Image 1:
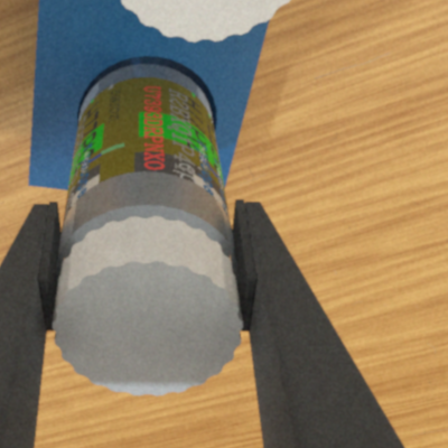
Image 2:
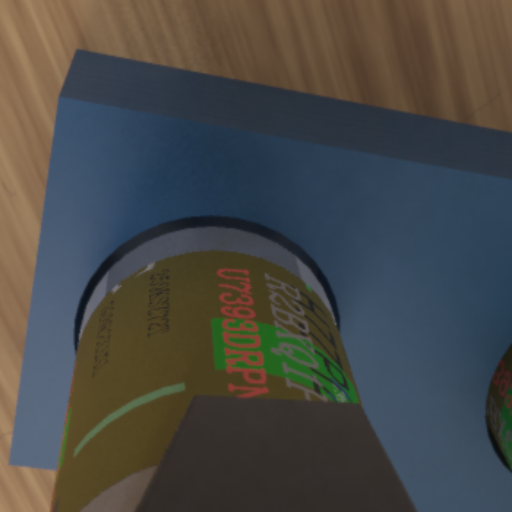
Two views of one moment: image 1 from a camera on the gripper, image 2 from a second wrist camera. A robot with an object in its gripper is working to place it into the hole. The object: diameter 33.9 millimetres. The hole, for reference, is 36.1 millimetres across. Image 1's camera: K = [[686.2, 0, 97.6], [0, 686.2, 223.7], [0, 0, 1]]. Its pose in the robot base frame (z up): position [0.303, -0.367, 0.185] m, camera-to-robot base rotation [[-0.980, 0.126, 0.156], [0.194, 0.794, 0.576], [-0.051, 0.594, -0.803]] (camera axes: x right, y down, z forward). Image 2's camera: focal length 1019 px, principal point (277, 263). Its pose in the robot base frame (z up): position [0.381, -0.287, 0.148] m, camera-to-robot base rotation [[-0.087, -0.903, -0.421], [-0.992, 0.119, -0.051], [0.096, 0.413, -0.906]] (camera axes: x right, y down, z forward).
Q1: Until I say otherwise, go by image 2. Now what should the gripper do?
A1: It's lined up and straight, so guide it straight in.
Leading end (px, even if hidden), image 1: (145, 122)
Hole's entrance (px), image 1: (146, 122)
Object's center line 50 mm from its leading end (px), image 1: (146, 241)
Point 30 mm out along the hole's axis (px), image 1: (147, 185)
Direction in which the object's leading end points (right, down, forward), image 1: [0.05, -0.59, 0.80]
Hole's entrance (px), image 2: (208, 339)
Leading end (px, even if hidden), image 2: (208, 337)
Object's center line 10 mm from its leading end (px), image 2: (211, 375)
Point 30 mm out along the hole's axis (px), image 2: (218, 471)
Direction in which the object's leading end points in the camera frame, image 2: [-0.10, -0.41, 0.91]
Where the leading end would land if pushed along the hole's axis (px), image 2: (208, 336)
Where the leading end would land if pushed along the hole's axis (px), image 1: (145, 122)
